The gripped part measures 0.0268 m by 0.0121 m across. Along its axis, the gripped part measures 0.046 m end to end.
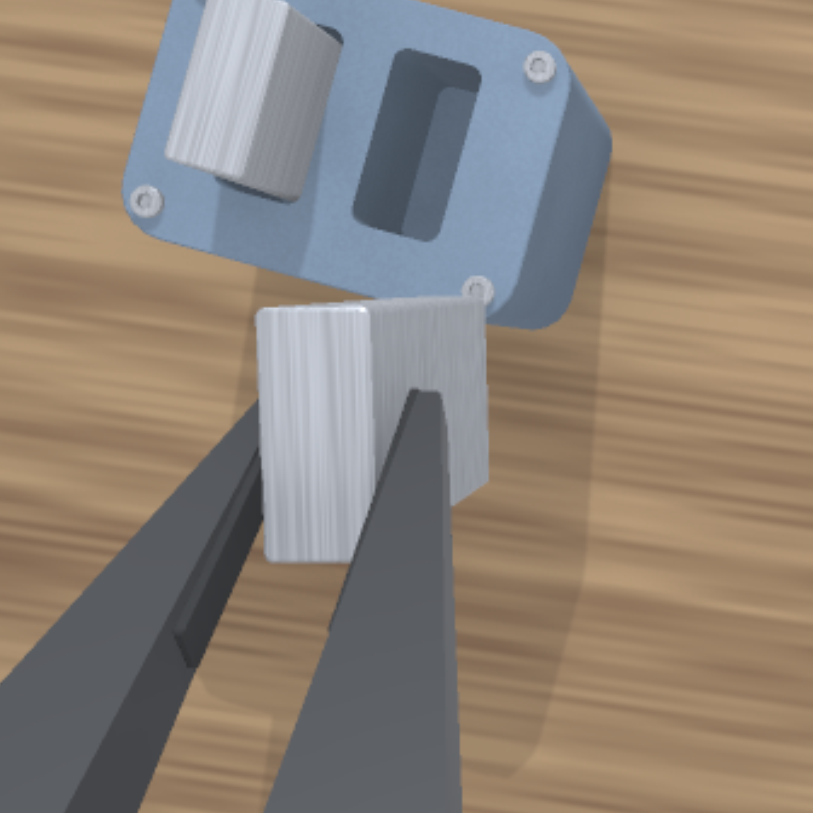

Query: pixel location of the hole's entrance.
[416, 145]

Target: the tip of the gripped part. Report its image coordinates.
[445, 390]

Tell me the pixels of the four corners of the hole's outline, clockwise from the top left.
[397, 45], [485, 68], [436, 245], [348, 221]

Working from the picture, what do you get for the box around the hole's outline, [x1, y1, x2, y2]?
[348, 45, 485, 245]

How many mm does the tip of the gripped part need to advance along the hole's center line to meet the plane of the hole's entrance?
21.4 mm

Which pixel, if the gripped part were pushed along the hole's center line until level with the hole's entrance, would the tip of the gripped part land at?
[480, 387]

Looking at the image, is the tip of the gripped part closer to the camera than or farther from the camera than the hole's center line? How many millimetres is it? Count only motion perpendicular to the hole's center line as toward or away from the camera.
closer, 21.4 mm

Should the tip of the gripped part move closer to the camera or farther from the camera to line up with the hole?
farther

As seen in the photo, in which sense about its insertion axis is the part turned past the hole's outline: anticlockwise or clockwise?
anticlockwise

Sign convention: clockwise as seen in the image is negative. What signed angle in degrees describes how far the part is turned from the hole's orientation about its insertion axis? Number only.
16

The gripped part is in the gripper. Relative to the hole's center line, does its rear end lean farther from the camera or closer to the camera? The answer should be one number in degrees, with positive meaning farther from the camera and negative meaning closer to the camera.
0

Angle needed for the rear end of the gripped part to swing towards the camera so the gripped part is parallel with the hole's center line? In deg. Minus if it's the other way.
0

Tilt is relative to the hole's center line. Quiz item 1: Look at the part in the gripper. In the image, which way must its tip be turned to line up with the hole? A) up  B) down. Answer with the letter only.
B

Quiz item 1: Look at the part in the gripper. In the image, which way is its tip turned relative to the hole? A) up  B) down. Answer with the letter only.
A

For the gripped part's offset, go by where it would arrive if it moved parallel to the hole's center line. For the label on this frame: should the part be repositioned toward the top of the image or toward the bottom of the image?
Top

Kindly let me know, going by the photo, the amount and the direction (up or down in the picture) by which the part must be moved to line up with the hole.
Up, 34.3 mm

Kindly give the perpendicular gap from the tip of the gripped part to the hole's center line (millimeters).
40.5 mm
